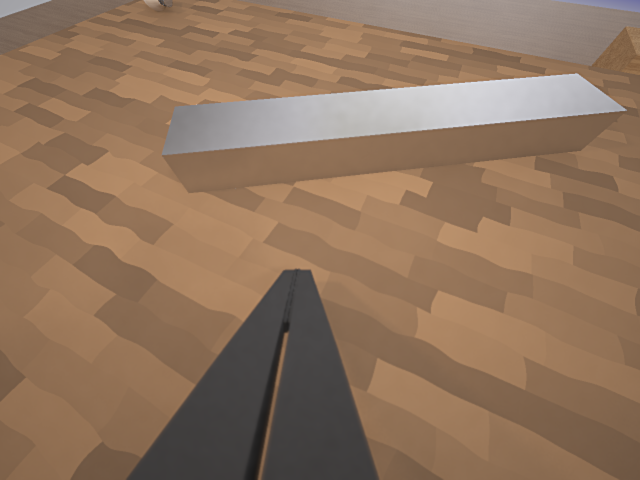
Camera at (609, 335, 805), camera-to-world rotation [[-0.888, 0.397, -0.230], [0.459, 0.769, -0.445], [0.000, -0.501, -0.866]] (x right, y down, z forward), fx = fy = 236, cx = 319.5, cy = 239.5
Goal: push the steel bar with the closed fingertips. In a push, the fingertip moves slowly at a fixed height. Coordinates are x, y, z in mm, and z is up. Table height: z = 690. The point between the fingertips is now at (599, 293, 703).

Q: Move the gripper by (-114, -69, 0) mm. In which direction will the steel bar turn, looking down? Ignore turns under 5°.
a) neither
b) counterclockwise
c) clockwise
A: a
